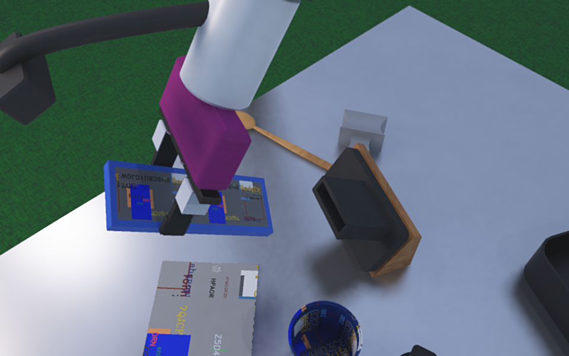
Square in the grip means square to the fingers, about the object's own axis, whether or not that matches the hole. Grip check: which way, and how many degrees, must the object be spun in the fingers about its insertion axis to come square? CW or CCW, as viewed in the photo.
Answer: CCW 25°

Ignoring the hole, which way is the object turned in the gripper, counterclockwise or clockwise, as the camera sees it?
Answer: It's turned clockwise in the gripper.

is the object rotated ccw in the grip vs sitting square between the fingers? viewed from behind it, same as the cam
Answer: no

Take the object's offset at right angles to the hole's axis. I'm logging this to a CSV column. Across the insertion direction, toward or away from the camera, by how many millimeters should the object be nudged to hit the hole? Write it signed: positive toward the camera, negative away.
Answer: 5.5

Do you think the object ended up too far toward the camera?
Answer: No

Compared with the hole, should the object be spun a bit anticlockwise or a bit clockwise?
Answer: anticlockwise

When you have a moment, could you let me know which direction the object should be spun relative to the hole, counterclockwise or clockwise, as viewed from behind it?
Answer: Counterclockwise

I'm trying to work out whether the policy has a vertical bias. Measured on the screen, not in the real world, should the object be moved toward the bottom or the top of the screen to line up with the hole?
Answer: Top

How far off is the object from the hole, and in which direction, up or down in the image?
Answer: 4.4 mm down
